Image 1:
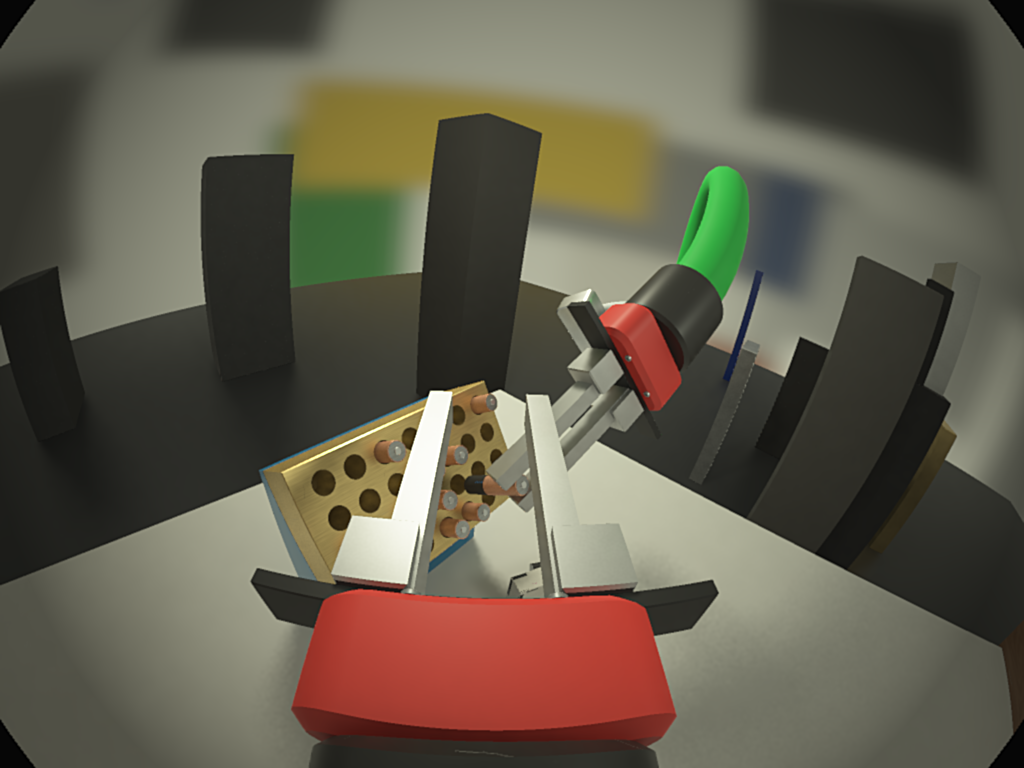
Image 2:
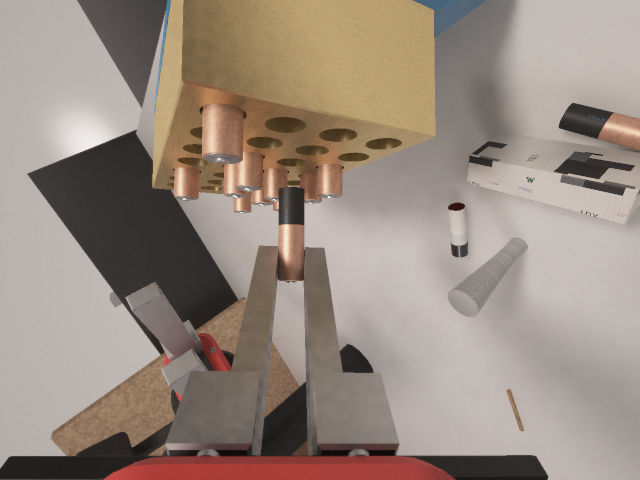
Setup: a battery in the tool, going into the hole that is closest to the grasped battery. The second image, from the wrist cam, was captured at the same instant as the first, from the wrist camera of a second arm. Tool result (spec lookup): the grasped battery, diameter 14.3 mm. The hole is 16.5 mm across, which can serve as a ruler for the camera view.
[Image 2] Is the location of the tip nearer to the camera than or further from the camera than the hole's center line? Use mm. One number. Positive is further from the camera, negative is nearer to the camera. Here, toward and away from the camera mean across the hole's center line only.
0.3
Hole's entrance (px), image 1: (458, 484)
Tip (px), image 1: (470, 484)
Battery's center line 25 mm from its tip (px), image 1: (495, 485)
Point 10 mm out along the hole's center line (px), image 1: (466, 484)
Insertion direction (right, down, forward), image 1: [-0.75, 0.18, 0.64]
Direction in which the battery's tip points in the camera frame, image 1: [-0.75, 0.18, 0.64]
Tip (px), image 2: (291, 189)
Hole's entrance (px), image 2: (291, 162)
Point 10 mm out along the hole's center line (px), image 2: (291, 180)
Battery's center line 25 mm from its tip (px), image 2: (291, 234)
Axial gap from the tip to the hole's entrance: 14.7 mm
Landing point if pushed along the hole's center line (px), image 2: (291, 162)
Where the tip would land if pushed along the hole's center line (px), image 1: (458, 484)
